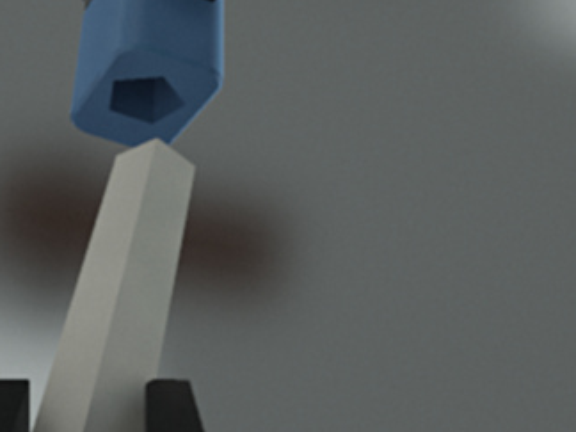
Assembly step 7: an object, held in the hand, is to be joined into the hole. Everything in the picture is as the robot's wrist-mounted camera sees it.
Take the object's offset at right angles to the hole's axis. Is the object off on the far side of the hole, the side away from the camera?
No

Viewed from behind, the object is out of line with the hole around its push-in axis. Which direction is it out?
Counterclockwise

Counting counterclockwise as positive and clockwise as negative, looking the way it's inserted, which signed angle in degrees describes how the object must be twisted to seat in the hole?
-25°

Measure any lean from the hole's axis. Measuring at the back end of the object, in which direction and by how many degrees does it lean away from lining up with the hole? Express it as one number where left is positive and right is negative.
+7°

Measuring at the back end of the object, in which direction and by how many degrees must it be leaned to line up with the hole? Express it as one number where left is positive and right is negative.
-7°

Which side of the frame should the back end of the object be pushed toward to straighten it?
Right

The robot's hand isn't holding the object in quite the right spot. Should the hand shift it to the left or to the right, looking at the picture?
It should shift it to the left.

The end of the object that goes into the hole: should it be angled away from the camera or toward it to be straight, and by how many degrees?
Toward the camera, 18°

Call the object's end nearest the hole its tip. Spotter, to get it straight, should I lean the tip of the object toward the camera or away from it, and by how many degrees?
Toward the camera, 18°
